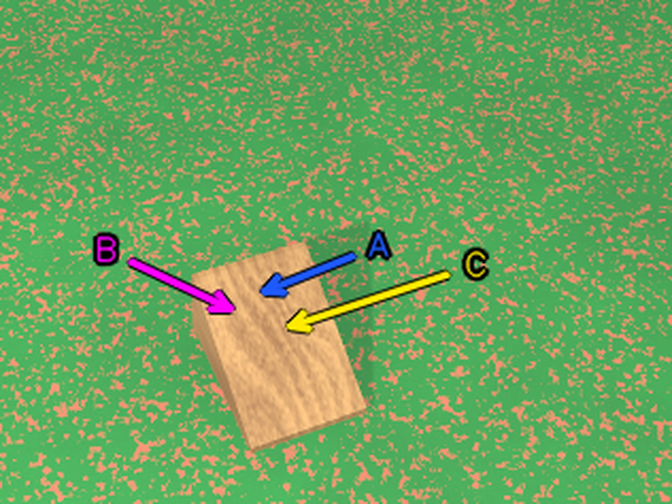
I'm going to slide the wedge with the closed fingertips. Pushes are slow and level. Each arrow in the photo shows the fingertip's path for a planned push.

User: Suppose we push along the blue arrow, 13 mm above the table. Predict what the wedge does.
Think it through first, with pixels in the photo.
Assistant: The push goes from (352, 256) to (265, 291).
In the photo, it goes mostly left.
The center of mass is at (269, 335). Projected to the push's height, it's at (269, 327).
The push's line passes above the center of mass.
Pushing left, above the center of mass, turns it counterclockwise.
Answer: It slides, and turns counterclockwise by about 35° (seen from above).
